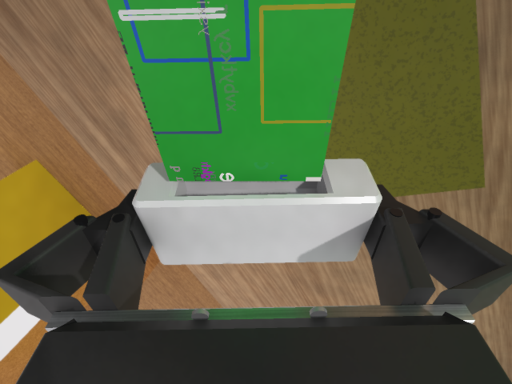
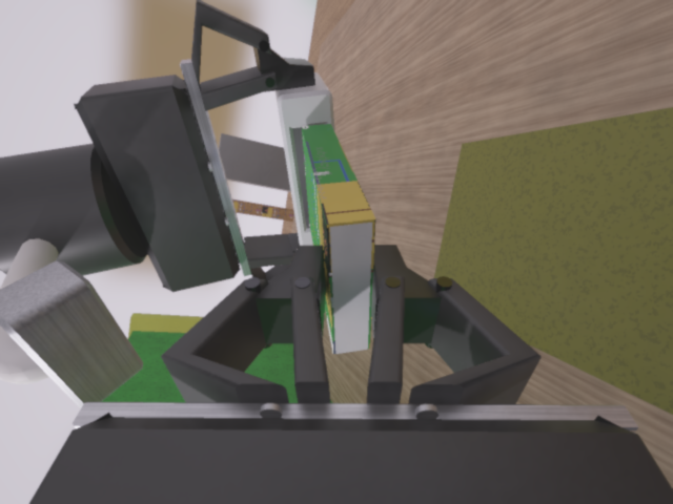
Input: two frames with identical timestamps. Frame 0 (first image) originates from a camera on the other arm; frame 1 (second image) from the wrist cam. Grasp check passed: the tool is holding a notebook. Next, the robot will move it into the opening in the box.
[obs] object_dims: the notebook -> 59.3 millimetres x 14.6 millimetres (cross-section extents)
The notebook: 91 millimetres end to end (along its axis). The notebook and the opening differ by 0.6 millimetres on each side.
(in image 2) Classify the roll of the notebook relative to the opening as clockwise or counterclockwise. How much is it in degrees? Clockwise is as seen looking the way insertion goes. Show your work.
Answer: Across its tip, its midline runs from (306, 181) to (332, 179)
Matched to the opening, that would run from (306, 182) to (332, 178)
So it's rolled about 2° clockwise
Final answer: 2 degrees clockwise

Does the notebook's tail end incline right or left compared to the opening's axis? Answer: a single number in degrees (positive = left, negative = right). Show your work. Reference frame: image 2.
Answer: Tip at (319, 180)
50 mm back along its center line: (333, 230)
If it were straight, that would be at (335, 231)
The difference has a component of 1.7 px left
At about 2.32 px/mm, that's 1.7 / 2.32 = 0.7 mm
Its tail end leans asin(0.7 / 50) = 1° that way, so its tip points right
Final answer: 1

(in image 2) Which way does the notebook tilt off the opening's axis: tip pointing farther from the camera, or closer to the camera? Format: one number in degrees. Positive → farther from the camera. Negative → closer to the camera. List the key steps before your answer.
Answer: Tip at (319, 180)
50 mm back along its center line: (333, 230)
If it were straight, that would be at (335, 231)
The difference has a component of 1.3 px closer to the camera
At about 1.91 px/mm, that's 1.3 / 1.91 = 0.7 mm
Its tail end leans asin(0.7 / 50) = 1° that way, so its tip points farther from the camera
Final answer: 1

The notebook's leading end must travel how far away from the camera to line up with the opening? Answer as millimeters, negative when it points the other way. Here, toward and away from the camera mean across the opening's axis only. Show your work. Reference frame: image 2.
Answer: Image 2: tip at (319, 180), opening at (314, 182)
Image 1: tip at (245, 169), opening at (250, 178)
Let g be the gap along the axis, d the offset away from image 2's camera, and s the offset to the right in image 2
s ≈ 2.8 mm
In image 2 it looks -0.3 mm out along the axis: 0.45 g + 0.89 d - 0.01 s = -0.3
In image 1 it looks 3.8 mm out along the axis: 0.75 g + 0.09 d + 0.66 s = 3.8
Solving: g = 2.8 mm, d = -1.7 mm
Final answer: 1.7
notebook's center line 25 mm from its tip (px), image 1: (241, 114)
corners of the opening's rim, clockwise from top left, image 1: (181, 167), (321, 164), (328, 190), (173, 193)
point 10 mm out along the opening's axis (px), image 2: (317, 190)
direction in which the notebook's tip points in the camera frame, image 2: [-0.16, -0.59, 0.79]
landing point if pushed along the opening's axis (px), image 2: (318, 178)
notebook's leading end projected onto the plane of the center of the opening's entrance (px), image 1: (245, 174)
